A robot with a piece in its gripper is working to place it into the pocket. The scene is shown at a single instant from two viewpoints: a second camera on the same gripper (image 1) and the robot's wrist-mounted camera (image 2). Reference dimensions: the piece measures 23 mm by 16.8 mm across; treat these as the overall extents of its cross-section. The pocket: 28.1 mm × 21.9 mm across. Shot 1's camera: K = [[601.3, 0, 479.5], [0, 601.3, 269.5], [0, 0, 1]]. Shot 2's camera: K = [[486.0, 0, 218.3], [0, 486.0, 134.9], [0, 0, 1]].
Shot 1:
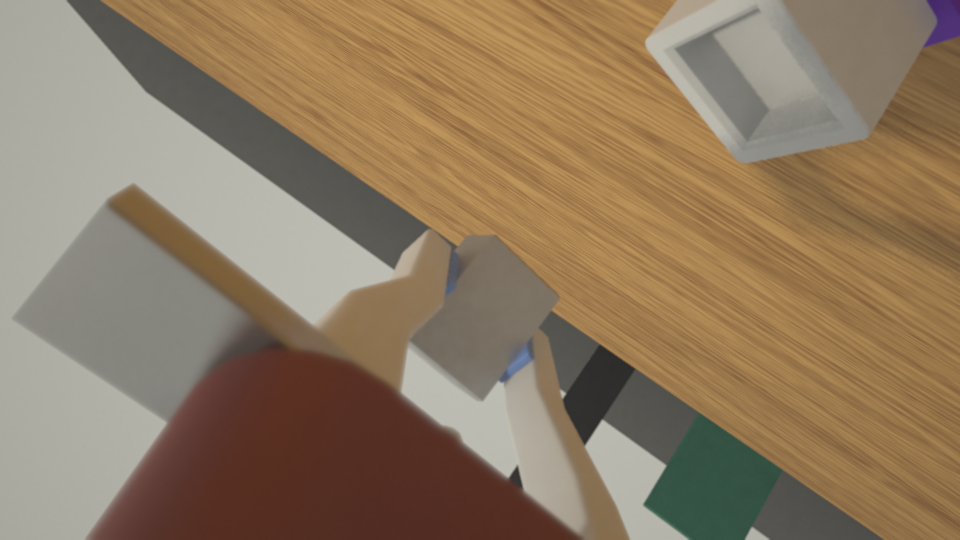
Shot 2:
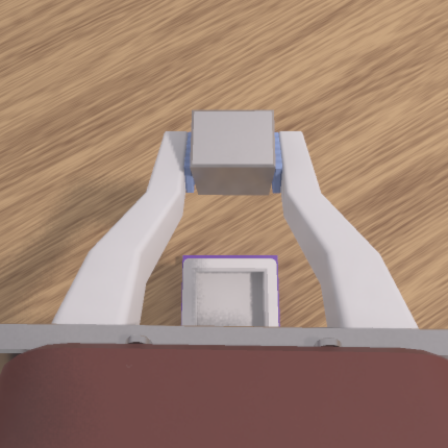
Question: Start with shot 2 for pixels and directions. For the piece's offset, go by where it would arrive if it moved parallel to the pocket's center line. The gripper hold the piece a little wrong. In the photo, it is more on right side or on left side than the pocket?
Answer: Right side
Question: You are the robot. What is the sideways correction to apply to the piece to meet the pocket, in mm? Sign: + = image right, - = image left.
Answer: -1.8 mm
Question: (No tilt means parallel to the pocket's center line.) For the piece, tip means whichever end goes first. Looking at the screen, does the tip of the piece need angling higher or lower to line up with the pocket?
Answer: Higher
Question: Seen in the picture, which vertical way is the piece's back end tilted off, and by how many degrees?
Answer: Up, 3°
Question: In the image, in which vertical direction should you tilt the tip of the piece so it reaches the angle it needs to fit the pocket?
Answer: Up
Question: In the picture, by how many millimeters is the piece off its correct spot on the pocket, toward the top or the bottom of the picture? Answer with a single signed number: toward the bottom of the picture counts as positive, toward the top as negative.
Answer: -41.3 mm
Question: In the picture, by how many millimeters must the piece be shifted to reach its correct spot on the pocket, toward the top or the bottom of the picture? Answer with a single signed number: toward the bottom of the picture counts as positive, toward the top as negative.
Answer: +41.3 mm
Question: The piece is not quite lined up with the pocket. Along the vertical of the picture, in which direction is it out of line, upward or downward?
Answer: Upward
